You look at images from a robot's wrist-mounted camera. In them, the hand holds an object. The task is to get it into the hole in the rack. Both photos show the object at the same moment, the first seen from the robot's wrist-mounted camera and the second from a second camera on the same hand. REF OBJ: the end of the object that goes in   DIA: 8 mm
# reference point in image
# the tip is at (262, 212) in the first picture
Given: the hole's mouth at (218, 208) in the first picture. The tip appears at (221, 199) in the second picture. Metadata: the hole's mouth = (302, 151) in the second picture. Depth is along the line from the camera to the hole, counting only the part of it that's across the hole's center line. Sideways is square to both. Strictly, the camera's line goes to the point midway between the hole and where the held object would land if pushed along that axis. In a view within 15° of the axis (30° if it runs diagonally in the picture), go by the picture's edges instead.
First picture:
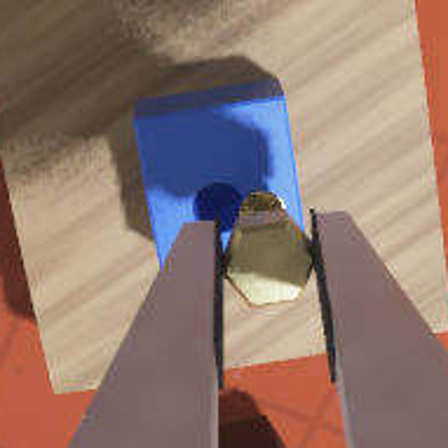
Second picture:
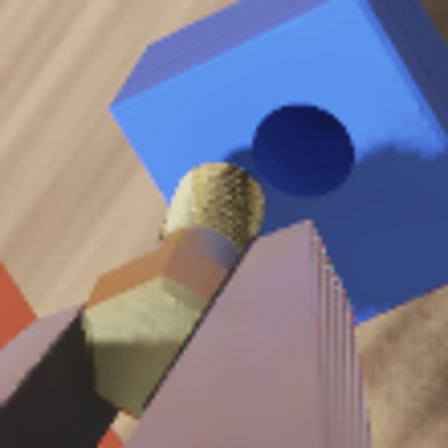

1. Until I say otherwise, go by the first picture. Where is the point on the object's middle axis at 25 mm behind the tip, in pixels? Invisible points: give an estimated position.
(268, 258)

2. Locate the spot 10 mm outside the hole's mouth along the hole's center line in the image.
(220, 225)

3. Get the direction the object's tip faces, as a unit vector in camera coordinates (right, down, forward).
[-0.06, -0.17, 0.98]

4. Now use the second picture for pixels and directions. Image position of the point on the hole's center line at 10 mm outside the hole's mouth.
(285, 198)

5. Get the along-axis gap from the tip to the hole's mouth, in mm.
4.7 mm

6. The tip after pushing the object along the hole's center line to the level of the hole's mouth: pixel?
(230, 178)

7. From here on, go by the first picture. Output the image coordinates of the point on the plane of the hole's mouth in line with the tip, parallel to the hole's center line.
(261, 204)

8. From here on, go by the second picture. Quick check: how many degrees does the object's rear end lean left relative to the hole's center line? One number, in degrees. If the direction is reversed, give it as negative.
-2

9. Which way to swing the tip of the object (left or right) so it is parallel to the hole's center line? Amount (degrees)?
right, 2°

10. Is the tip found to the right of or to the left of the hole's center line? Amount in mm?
left, 5.0 mm

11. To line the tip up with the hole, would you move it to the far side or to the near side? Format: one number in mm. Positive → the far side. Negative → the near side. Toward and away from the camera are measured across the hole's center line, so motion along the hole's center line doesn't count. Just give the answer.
-5.2

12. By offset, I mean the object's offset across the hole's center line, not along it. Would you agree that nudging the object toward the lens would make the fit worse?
No

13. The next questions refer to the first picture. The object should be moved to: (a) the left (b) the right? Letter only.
a

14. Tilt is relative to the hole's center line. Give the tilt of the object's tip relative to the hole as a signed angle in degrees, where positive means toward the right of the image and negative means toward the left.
+2°

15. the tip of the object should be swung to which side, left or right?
left
